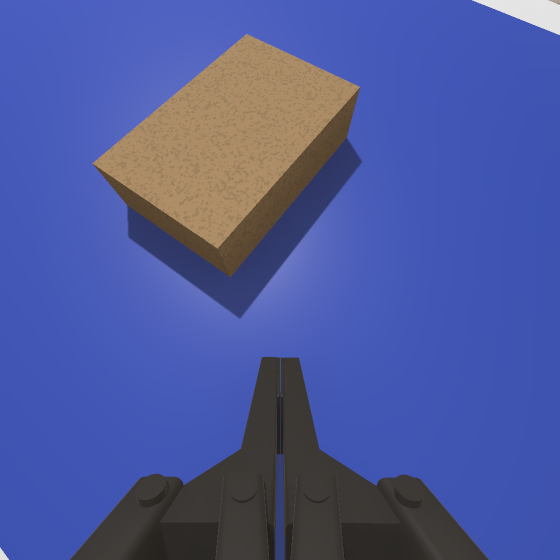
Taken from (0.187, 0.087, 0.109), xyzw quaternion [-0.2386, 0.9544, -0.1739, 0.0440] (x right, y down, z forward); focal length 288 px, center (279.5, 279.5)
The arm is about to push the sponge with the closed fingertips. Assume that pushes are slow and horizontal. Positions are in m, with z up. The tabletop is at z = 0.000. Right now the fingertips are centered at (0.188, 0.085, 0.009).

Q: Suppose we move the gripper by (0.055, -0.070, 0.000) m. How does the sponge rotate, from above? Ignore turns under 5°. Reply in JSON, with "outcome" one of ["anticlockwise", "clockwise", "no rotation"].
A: {"outcome": "clockwise"}

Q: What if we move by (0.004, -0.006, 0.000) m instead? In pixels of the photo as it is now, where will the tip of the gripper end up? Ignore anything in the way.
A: (277, 360)

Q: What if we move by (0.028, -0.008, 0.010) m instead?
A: (215, 315)
